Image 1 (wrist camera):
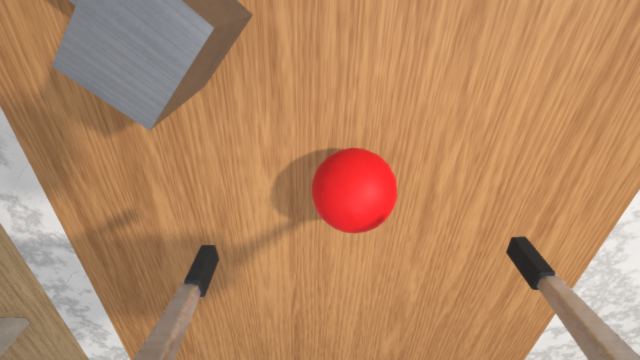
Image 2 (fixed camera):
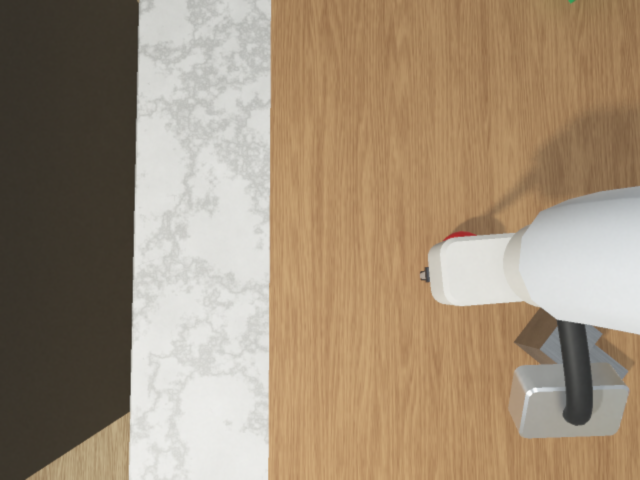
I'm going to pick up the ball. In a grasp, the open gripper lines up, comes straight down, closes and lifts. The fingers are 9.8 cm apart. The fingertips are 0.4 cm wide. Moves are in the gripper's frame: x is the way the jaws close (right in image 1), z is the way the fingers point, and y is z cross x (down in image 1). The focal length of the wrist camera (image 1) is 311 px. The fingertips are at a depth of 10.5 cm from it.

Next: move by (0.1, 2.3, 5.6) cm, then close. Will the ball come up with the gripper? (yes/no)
yes
